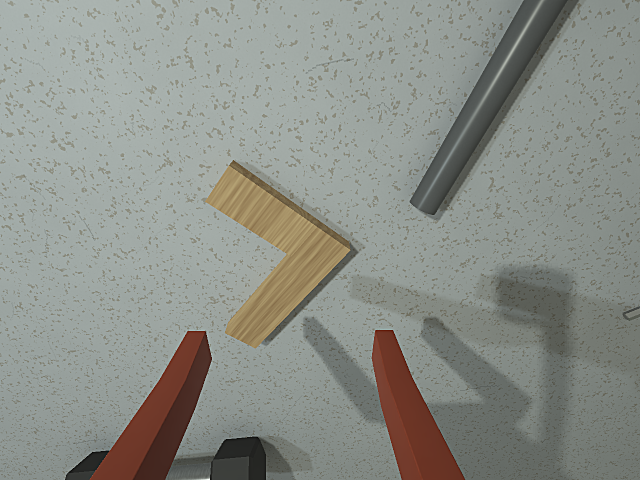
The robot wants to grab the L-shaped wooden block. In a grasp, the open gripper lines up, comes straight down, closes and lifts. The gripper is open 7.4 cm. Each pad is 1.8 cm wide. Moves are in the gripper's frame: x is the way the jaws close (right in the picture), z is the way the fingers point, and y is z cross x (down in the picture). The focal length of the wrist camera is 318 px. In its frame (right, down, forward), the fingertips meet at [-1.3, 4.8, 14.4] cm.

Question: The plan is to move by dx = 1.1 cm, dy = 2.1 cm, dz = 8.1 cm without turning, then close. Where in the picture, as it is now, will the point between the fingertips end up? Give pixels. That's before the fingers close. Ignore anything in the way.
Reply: [315, 277]

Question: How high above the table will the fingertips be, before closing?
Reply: 0.0 cm

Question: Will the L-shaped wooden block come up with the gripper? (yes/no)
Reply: no

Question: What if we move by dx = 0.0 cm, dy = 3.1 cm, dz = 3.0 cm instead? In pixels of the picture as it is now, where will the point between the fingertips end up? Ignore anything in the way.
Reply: [296, 343]

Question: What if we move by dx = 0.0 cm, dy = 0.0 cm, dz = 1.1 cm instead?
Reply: [292, 327]
